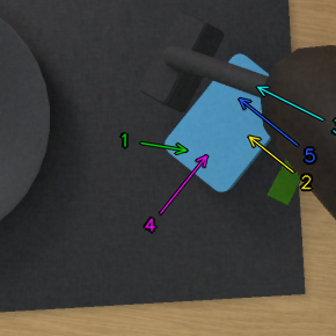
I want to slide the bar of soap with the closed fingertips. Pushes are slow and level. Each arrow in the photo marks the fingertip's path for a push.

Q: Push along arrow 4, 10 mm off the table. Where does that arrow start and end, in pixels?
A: From (160, 213) to (206, 156)

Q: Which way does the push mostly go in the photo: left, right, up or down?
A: up

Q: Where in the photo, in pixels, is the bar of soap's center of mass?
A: (232, 123)

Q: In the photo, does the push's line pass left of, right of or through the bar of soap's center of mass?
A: Through it

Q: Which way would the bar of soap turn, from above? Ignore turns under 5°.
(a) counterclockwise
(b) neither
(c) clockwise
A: b
